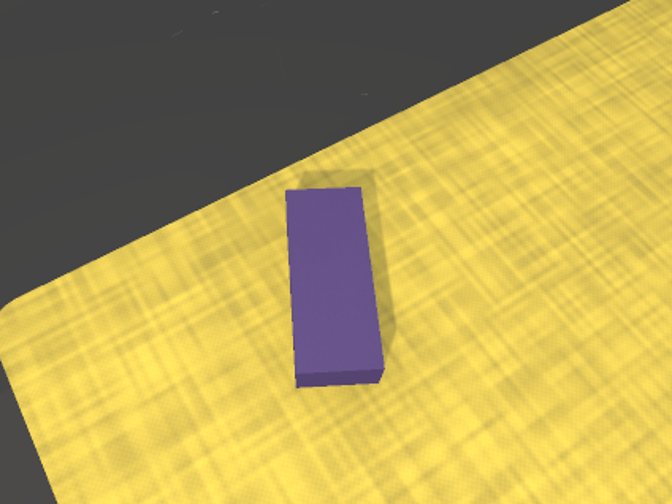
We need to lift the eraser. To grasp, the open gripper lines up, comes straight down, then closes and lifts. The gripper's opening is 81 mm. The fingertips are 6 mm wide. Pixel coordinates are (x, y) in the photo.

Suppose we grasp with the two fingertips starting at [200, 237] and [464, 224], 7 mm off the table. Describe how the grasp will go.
It's held firmly, and lifts cleanly.
